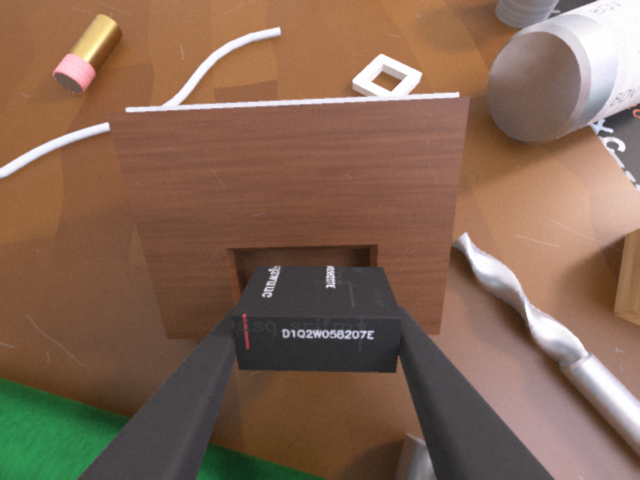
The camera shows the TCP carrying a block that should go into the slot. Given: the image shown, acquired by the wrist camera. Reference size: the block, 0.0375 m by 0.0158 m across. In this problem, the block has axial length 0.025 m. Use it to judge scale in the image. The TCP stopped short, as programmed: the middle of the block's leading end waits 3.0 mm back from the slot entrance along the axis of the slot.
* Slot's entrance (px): (302, 282)
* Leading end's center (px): (319, 289)
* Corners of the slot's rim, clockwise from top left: (231, 254), (371, 250), (369, 309), (240, 312)
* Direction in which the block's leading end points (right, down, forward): [0.02, -0.35, 0.94]
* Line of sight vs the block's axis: 30°
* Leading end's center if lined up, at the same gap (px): (302, 287)
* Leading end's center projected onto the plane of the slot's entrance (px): (319, 284)
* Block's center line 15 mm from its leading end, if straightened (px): (318, 318)
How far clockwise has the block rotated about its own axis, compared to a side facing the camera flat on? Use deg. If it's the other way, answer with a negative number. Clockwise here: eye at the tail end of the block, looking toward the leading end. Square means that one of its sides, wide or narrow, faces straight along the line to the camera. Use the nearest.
-3
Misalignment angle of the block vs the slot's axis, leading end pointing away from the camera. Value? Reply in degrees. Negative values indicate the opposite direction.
0
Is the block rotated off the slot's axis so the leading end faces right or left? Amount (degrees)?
0°
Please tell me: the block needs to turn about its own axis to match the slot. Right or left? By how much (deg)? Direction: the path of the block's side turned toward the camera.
2° left
